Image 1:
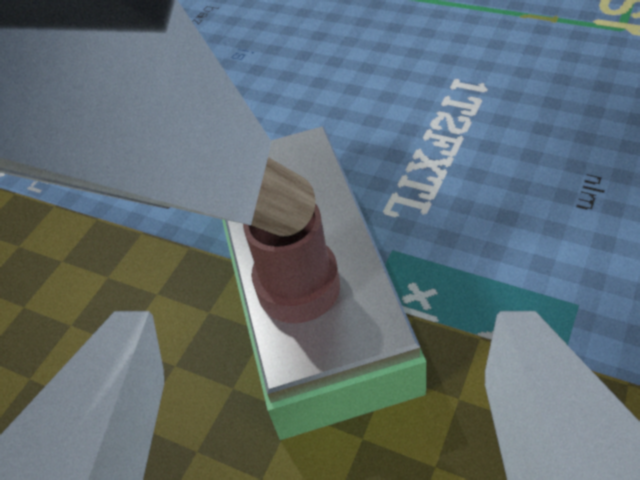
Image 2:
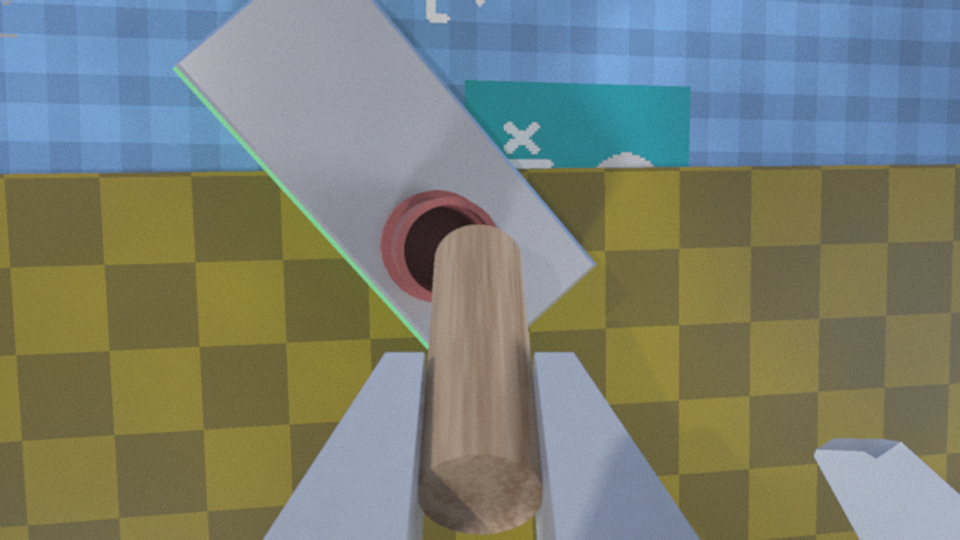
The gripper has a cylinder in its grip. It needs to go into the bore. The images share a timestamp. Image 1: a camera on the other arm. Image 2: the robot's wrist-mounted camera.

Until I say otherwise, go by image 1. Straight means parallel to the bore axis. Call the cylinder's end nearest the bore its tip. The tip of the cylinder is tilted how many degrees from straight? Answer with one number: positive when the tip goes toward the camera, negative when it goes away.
-22°

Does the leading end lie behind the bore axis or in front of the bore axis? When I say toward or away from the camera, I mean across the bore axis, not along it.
In front

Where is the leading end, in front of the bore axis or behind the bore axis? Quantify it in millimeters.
In front, 3.5 mm

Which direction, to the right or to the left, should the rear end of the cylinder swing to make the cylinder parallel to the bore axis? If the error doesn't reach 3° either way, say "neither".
Right

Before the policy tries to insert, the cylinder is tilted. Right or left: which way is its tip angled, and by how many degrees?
Right, 25 degrees
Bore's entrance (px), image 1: (281, 220)
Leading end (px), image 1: (286, 204)
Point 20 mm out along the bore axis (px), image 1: (267, 160)
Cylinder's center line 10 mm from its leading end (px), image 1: (264, 193)
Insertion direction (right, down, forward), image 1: [0.12, 0.63, 0.77]
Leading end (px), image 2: (478, 261)
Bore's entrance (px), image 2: (449, 250)
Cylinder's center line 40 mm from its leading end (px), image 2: (479, 445)
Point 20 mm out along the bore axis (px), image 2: (465, 256)
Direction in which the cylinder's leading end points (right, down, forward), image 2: [0.00, -0.58, 0.81]
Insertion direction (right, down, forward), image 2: [-0.16, -0.07, 0.99]
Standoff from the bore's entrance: 8.7 mm
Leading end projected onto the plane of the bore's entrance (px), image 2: (470, 258)
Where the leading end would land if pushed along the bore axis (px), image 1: (292, 228)
